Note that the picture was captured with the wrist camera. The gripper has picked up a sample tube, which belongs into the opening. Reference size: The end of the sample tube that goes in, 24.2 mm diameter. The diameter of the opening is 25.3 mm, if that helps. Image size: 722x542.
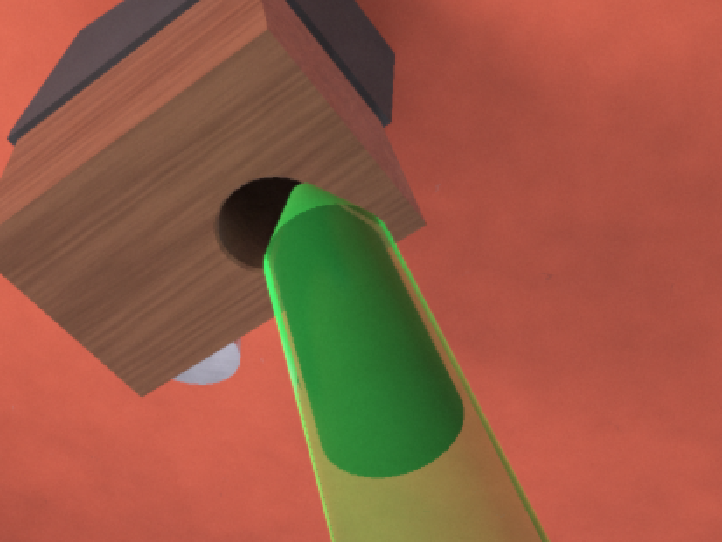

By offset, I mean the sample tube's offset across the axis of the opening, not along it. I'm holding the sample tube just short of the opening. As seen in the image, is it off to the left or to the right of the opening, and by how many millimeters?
To the right, 8 mm
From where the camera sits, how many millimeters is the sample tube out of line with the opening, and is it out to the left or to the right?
8 mm, to the right
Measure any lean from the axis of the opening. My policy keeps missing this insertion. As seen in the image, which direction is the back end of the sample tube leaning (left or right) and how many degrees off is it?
Right, 5 degrees
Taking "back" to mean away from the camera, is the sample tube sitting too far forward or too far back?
too far forward
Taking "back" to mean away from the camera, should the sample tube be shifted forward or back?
back
